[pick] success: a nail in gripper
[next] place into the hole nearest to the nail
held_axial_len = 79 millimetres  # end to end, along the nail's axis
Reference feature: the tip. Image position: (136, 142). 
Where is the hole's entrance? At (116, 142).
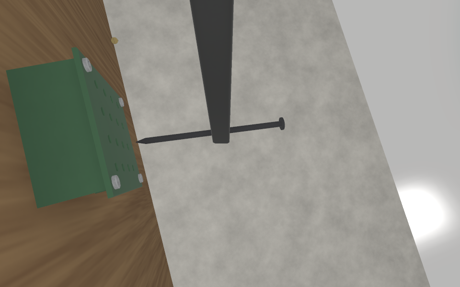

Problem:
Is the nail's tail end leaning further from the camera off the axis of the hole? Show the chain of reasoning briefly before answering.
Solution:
If it were straight, the nail would be seen about 82° from end-on
It's seen about 78° from end-on
Its tail end leans 82 - 78 = 4° nearer to the camera, so its tip points further from the camera
Answer: No

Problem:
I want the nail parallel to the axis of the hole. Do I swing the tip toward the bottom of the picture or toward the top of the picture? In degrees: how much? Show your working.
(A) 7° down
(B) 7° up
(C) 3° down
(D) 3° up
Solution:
Tip at (136, 142)
50 mm back along its center line: (230, 130)
If it were straight, that would be at (227, 119)
The difference has a component of 10.4 px toward the bottom of the picture
At about 1.82 px/mm, that's 10.4 / 1.82 = 5.7 mm
Its tail end leans asin(5.7 / 50) = 7° that way, so its tip points toward the top of the picture
Answer: A

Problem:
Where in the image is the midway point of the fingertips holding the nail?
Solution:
(221, 134)

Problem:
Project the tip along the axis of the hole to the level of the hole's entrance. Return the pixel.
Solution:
(119, 146)
